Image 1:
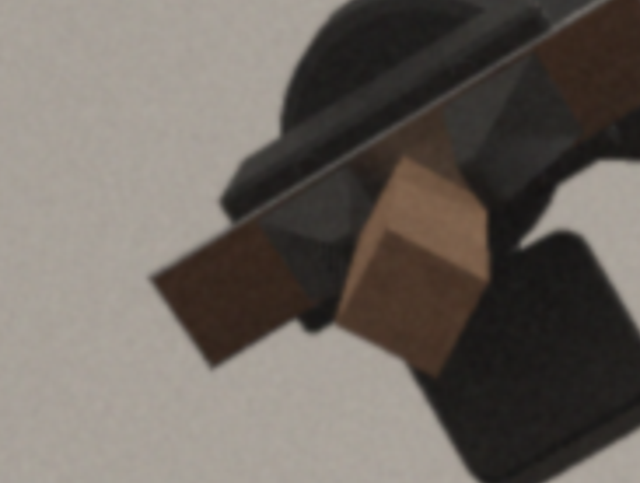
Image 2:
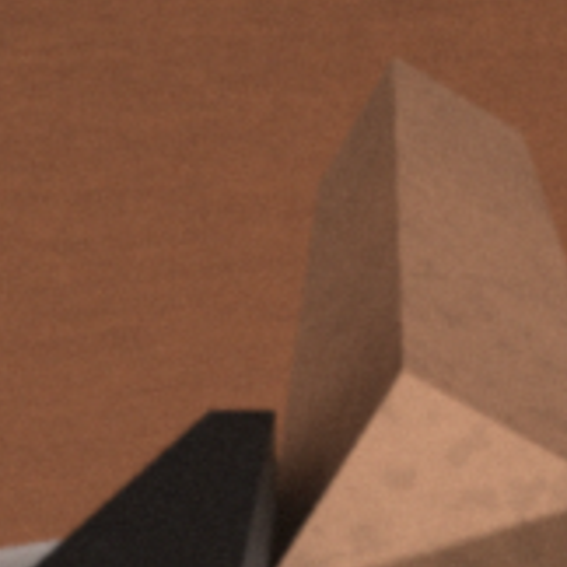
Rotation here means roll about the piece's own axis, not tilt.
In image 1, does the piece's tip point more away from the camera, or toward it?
Toward
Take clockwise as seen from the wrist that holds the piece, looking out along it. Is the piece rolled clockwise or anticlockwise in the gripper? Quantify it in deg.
Clockwise, 30°
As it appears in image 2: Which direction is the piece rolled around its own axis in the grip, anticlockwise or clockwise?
Clockwise
